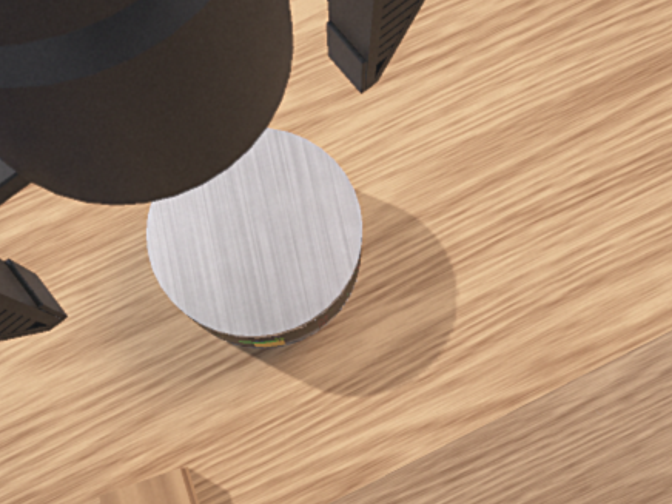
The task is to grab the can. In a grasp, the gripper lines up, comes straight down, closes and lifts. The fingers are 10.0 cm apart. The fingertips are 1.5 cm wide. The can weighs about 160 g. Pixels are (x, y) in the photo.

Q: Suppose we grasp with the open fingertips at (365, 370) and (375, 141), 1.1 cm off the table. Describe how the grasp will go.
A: A finger catches its edge, and pushes it aside.
